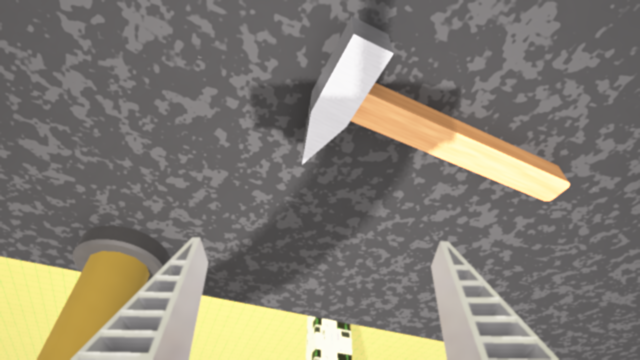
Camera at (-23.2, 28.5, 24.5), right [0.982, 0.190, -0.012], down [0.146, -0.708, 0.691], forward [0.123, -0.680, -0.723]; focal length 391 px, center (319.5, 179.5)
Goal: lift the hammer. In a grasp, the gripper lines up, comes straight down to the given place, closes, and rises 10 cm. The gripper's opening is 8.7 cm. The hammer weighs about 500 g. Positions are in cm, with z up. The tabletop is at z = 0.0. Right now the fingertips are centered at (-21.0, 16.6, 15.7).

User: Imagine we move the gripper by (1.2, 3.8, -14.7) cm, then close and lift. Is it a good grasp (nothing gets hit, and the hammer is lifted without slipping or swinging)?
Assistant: No.
